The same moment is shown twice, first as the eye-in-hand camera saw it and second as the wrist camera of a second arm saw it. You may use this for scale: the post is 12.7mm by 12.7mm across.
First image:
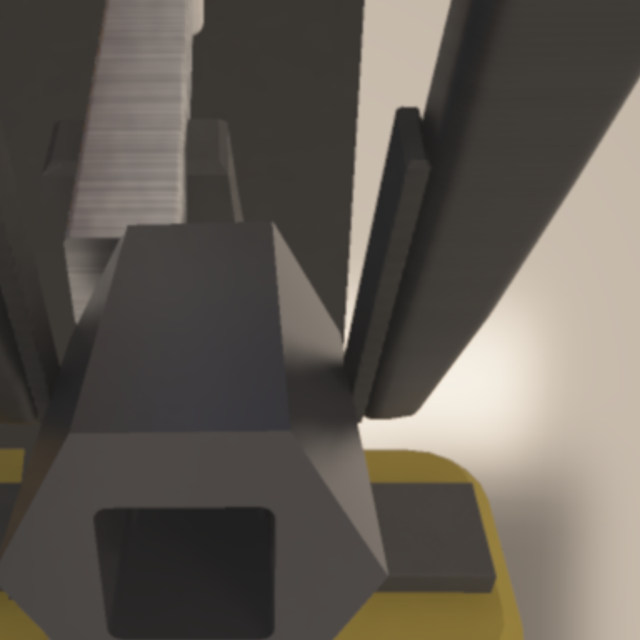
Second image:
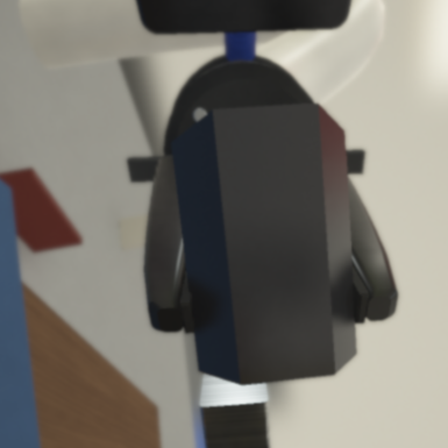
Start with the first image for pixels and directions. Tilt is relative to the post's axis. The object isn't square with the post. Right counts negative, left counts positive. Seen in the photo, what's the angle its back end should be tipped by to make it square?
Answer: -3°

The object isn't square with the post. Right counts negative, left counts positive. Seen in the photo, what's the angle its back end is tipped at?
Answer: 3°

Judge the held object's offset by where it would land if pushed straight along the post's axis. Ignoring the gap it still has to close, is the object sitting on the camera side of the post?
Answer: No

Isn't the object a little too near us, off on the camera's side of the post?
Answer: No

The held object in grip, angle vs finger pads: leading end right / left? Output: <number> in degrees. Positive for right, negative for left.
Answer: 2

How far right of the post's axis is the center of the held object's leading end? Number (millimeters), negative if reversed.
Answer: 8.9

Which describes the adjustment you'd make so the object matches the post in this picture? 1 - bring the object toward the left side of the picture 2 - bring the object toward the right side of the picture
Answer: 1

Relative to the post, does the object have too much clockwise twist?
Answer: No.

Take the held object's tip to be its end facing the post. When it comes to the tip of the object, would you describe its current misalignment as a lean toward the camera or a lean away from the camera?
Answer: Away
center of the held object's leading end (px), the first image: (204, 334)
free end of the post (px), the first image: (126, 283)
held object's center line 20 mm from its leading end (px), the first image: (197, 433)
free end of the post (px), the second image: (233, 386)
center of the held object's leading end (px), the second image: (278, 364)
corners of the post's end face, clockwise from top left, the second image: (203, 373), (264, 369), (268, 401), (198, 407)
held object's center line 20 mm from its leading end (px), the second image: (269, 254)
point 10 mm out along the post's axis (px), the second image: (229, 340)
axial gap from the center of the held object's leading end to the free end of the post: 5.6 mm
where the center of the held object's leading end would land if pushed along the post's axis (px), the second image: (279, 390)
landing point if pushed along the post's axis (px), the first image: (204, 301)
